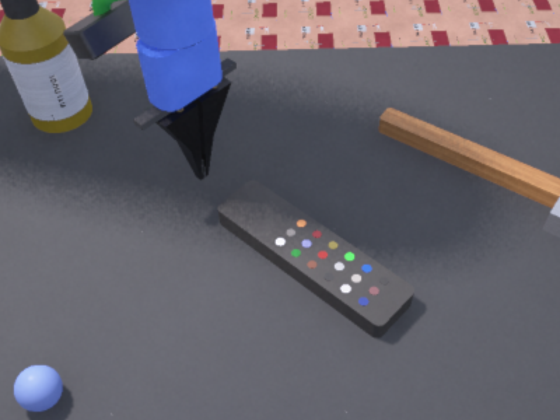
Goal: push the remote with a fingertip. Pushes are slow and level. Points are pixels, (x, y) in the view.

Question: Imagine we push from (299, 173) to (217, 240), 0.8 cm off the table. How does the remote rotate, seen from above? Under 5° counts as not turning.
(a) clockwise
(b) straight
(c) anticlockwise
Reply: c

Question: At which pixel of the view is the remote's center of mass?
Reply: (310, 253)

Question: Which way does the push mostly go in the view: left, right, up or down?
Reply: left
